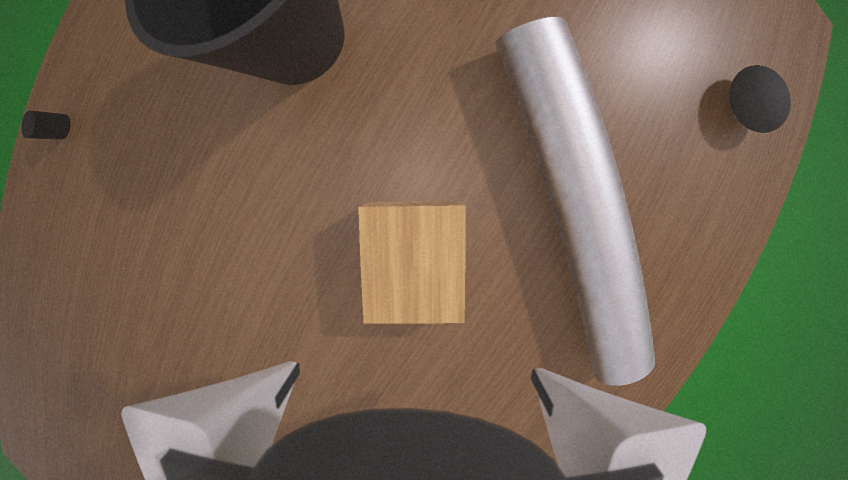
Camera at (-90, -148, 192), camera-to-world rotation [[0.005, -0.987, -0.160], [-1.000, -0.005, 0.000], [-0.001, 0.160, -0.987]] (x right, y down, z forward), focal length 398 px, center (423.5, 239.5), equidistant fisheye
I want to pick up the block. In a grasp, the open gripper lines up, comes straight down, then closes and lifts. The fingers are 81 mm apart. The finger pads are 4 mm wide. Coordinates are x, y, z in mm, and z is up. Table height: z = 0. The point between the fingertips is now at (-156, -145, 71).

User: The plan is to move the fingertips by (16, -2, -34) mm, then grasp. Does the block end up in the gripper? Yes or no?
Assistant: No

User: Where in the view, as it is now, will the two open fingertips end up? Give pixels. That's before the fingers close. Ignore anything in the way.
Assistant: (323, 297) and (517, 302)

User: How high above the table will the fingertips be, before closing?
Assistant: 37 mm

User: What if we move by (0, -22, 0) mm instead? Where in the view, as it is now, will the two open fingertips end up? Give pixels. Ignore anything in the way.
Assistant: (362, 371) and (589, 370)

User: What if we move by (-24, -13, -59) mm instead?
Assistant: (362, 358) and (523, 360)

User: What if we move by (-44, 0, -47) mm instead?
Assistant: (336, 403) and (499, 407)

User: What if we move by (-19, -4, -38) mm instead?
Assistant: (335, 368) and (514, 372)
